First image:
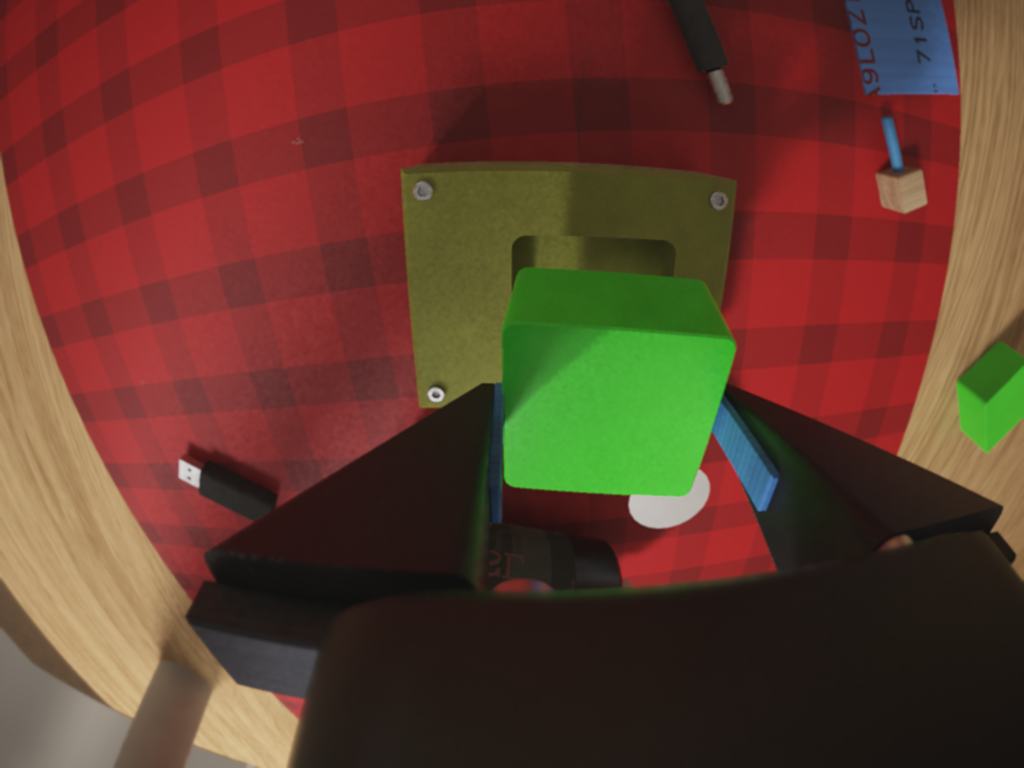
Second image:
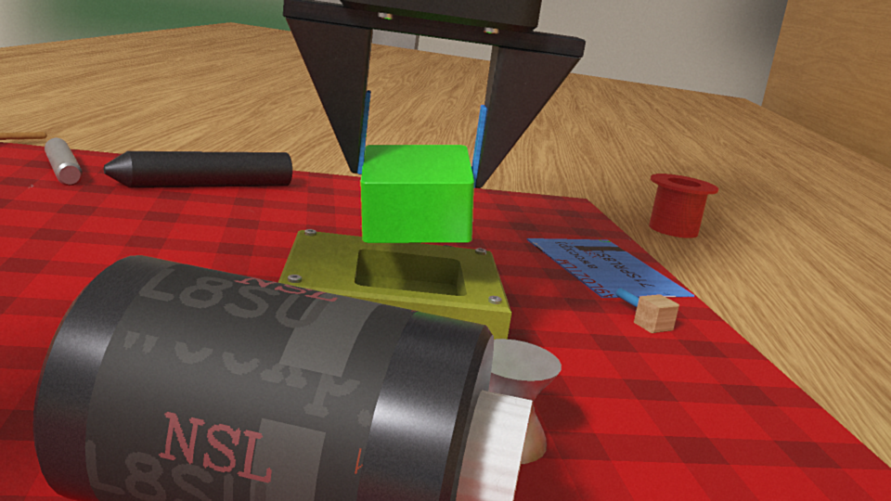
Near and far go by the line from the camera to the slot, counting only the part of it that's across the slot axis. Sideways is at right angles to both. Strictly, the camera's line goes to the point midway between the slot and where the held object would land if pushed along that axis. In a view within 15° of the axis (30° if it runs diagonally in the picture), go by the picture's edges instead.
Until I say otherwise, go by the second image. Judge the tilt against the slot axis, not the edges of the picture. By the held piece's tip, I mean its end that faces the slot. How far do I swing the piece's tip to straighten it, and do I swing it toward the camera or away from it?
9°, toward the camera
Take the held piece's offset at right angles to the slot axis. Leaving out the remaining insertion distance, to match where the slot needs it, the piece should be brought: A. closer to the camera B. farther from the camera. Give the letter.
B
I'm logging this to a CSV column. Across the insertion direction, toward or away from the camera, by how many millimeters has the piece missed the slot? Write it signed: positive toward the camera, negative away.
1
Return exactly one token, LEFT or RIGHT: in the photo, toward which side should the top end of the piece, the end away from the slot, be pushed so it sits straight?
RIGHT
